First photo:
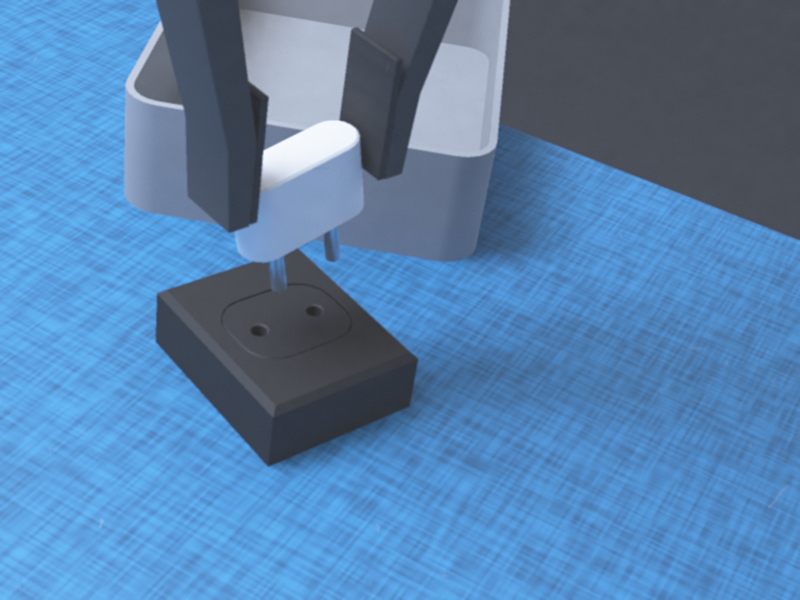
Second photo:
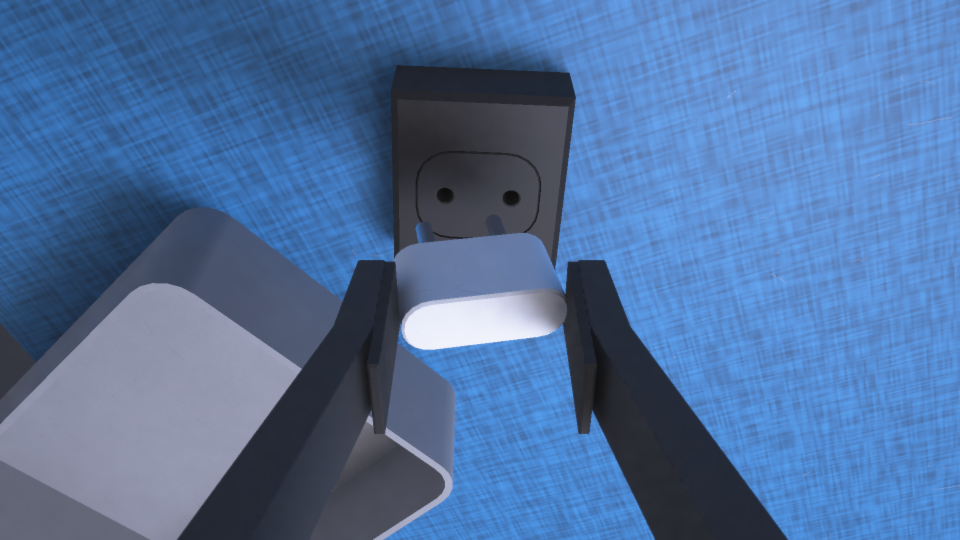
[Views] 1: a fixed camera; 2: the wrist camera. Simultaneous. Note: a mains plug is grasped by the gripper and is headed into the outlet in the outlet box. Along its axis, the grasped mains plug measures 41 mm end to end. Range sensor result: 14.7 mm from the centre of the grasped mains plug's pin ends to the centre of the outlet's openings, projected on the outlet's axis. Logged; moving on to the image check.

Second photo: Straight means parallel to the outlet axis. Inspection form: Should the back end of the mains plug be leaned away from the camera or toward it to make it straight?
The back end should be leaned 2° toward the camera.
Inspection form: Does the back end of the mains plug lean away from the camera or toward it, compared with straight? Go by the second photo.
The back end leans 2° away from the camera.
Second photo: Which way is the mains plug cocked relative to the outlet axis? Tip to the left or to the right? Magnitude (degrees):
left, 11 degrees
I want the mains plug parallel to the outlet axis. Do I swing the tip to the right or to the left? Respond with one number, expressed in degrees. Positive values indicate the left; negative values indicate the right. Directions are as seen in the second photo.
-11
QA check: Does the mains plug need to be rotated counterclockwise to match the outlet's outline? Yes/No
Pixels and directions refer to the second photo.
No
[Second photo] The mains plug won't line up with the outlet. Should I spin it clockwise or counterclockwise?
Spin it 3° clockwise.
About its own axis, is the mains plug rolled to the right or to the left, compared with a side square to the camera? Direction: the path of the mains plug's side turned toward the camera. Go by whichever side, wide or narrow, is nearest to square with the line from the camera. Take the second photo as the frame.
right
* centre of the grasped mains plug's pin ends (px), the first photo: (306, 273)
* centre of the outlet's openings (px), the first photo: (287, 319)
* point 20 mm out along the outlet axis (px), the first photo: (292, 263)
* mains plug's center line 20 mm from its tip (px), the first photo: (300, 217)
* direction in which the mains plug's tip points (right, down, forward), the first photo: [0.03, 0.74, 0.68]
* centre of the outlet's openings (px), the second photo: (477, 197)
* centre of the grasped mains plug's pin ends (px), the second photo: (458, 223)
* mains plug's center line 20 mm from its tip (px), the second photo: (471, 266)
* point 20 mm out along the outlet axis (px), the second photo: (477, 234)
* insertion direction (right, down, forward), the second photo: [0.00, -0.57, 0.82]
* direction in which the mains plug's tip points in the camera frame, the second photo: [-0.18, -0.59, 0.79]
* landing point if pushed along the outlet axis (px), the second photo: (459, 197)
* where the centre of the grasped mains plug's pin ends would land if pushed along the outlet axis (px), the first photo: (301, 314)
